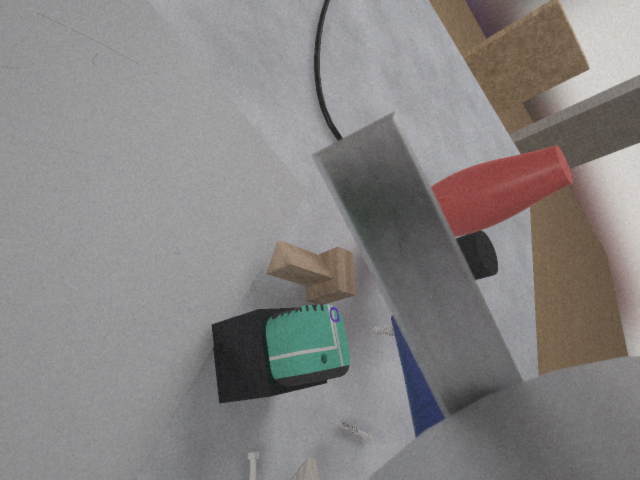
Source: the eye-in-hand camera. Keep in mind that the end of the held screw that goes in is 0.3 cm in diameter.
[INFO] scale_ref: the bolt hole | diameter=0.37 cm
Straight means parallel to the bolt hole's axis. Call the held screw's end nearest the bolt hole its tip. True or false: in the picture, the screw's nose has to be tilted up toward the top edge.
False

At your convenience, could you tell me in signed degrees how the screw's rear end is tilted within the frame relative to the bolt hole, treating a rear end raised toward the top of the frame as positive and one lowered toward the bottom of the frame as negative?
-10°

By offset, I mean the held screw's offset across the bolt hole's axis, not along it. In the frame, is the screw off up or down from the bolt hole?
up

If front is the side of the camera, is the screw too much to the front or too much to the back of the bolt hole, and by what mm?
Too much to the back, 9.1 mm.

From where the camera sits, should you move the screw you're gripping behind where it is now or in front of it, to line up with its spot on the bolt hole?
In front

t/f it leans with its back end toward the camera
true

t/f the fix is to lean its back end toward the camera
false
